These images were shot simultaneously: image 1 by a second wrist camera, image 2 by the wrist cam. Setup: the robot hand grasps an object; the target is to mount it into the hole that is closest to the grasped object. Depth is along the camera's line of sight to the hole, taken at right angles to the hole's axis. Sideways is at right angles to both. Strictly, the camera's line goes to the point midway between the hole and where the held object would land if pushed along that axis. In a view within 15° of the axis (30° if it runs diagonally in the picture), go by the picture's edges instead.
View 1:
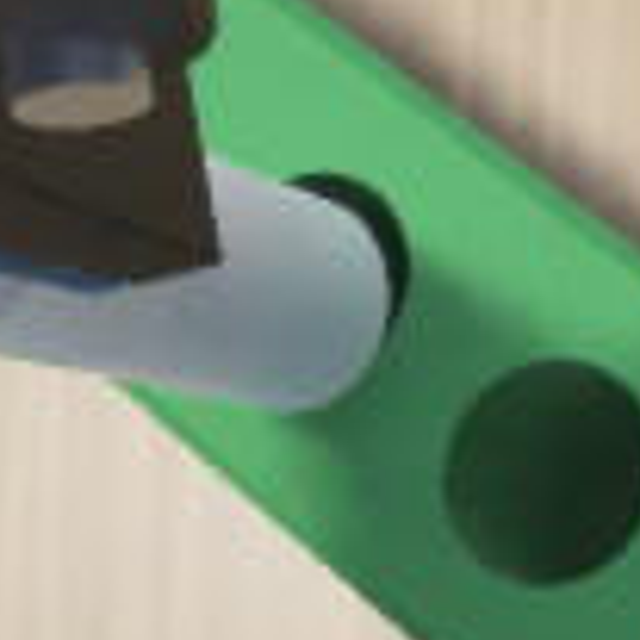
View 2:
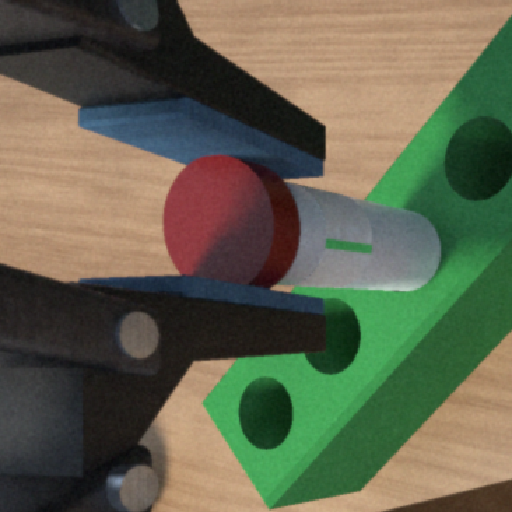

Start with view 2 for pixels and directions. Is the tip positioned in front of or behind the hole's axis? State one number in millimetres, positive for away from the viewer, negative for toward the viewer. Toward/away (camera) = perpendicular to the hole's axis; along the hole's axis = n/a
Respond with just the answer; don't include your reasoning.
-2
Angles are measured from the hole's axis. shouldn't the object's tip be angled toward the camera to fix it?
yes
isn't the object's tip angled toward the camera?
no
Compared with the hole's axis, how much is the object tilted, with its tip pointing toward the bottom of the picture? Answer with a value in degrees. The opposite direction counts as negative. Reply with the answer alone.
-3
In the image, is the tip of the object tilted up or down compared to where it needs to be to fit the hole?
up
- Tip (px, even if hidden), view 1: (300, 306)
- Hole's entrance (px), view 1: (308, 278)
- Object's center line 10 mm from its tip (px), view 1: (214, 281)
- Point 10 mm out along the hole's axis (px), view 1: (233, 232)
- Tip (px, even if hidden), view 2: (408, 251)
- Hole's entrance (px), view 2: (401, 251)
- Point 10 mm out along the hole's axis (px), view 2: (366, 243)
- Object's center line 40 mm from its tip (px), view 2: (253, 229)
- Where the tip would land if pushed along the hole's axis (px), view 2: (411, 252)
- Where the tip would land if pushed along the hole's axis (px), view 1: (308, 311)
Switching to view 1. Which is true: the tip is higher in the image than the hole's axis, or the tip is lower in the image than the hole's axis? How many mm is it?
Lower, 2 mm
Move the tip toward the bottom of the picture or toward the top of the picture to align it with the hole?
Up
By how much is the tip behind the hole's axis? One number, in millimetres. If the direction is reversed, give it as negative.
-1
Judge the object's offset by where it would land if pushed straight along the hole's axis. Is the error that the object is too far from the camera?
No
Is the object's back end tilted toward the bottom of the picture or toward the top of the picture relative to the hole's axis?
Down
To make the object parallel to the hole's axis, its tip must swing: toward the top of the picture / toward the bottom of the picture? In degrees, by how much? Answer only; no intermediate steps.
Down, 8 degrees
